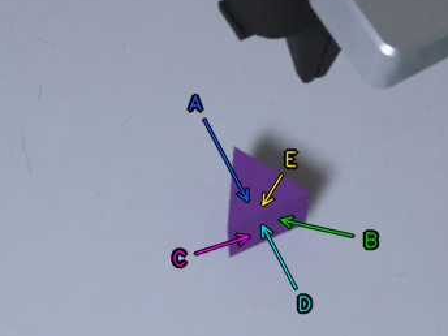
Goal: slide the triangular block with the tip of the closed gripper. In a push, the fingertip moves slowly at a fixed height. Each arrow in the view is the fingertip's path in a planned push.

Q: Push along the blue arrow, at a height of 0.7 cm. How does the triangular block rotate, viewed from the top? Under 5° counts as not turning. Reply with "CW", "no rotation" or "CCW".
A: no rotation
